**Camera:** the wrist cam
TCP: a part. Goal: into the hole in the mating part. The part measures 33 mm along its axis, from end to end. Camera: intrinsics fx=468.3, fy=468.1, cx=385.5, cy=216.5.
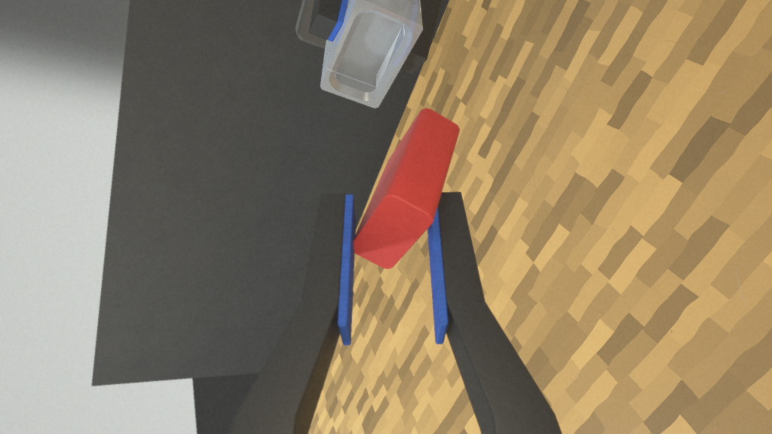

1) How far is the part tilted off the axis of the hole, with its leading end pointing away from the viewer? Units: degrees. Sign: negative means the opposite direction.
8

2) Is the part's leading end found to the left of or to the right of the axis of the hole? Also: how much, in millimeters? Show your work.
Leading end at [421, 147], hole at [368, 59]
Gap along the axis ≈ 28.9 mm
Pushed straight in, it lands at [417, 80]
Its miss has a component of 47.9 px to the right
Scale that way ≈ 3.31 px/mm
Offset = 47.9 / 3.31 = 14.5 mm
Final answer: 14.5 mm right

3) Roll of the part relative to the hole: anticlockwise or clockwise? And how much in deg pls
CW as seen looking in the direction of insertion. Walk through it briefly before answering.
Across its leading end, its midline runs from [403, 136] to [440, 157]
Matched to the hole, that would run from [403, 136] to [439, 157]
So it's rolled about 1° anticlockwise
Final answer: 1° anticlockwise

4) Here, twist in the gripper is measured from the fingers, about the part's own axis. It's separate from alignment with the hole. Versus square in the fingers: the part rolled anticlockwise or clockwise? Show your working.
Across its leading end, its midline runs from [403, 136] to [440, 157]
Square in the fingers, that would run from [401, 143] to [442, 150]
So it's rolled about 26° clockwise
Final answer: clockwise

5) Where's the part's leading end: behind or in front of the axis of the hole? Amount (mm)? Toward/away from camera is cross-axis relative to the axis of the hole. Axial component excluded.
8.1 mm behind

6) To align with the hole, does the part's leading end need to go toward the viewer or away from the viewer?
toward

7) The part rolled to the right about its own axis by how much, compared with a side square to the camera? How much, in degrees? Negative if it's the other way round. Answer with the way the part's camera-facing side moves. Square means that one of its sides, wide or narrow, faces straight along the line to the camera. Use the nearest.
12

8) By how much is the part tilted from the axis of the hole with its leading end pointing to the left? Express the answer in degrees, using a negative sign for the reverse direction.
-16

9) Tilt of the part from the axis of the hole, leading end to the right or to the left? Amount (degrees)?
16° right

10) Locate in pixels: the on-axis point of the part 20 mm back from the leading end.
[403, 195]

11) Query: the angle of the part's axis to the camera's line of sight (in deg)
39

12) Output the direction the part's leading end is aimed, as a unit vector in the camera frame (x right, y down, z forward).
[0.27, -0.69, 0.67]

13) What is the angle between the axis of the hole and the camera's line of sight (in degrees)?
35

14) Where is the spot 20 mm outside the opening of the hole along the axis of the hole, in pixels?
[367, 103]

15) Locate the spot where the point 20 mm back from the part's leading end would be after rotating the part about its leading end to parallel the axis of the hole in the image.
[425, 204]
